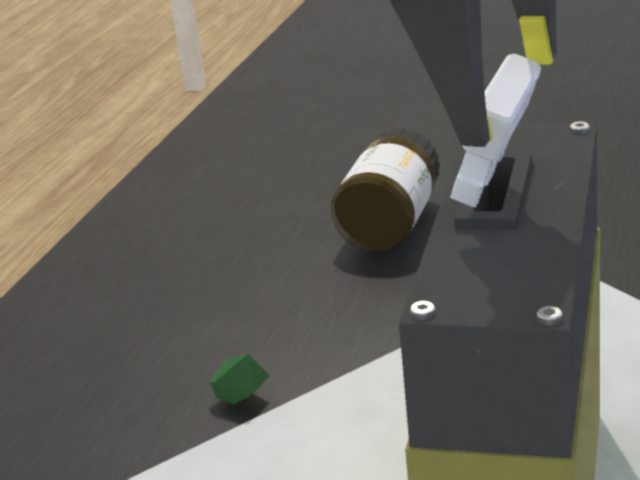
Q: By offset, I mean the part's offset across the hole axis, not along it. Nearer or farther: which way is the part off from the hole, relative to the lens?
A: Nearer

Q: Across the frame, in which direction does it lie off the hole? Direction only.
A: left

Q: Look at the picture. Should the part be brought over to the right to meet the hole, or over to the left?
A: right

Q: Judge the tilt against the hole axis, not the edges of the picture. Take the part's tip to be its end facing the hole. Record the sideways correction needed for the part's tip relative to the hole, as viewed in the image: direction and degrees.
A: Right, 19°

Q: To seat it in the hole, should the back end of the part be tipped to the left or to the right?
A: left

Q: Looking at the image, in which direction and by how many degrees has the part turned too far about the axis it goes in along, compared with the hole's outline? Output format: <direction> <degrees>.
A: clockwise 7

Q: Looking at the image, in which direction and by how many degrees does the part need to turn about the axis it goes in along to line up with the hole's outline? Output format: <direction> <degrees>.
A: counterclockwise 7

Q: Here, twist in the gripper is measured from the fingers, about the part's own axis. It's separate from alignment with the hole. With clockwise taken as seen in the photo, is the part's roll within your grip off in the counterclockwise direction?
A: Yes

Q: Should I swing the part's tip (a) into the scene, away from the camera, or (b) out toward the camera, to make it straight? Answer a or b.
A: b

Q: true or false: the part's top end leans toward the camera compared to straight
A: true

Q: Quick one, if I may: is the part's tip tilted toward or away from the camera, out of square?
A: Away
